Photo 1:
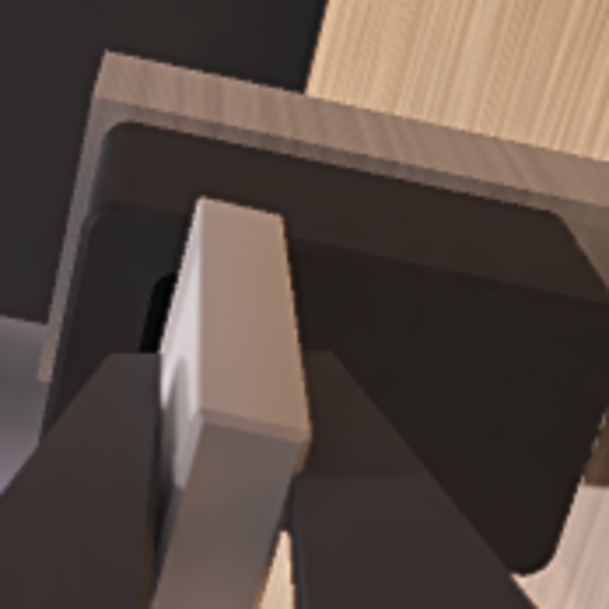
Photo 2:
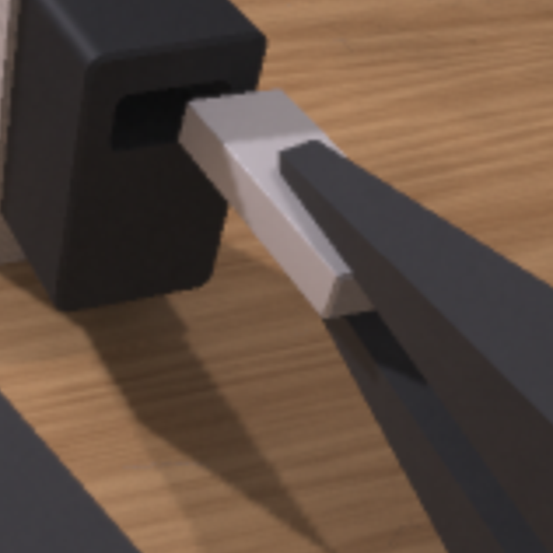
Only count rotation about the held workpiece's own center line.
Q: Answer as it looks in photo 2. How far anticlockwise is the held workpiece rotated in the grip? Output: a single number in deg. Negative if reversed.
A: -14
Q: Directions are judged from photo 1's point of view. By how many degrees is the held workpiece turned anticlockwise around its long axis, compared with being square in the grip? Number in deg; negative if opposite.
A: -14
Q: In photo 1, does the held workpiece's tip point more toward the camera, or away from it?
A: away
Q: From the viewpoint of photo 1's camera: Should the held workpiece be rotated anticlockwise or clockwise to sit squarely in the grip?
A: anticlockwise
